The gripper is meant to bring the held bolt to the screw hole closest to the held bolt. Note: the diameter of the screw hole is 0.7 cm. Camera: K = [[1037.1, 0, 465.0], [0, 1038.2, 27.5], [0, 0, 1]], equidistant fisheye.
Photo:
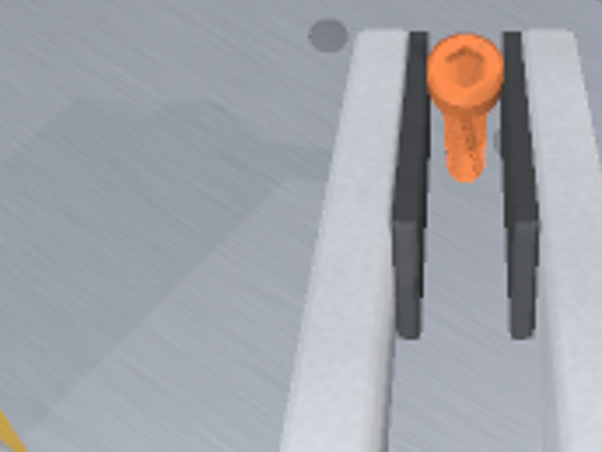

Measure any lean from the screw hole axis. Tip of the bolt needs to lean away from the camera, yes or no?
No
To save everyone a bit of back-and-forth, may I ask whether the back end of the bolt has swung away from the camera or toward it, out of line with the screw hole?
Toward
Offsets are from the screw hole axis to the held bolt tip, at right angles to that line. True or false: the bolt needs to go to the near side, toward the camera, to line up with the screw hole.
False
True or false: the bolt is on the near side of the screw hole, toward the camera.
True
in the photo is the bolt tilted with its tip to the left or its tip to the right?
right
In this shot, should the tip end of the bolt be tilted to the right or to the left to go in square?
It should be tilted to the left.
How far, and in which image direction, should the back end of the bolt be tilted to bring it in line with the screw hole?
3.7° to the right
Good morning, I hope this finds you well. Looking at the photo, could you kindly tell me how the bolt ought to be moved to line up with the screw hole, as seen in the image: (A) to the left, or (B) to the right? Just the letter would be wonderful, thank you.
B
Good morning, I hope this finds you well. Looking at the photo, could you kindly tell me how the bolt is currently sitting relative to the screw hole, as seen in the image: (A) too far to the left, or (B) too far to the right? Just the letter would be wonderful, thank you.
A
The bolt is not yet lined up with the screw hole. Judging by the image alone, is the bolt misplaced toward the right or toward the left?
Toward the left
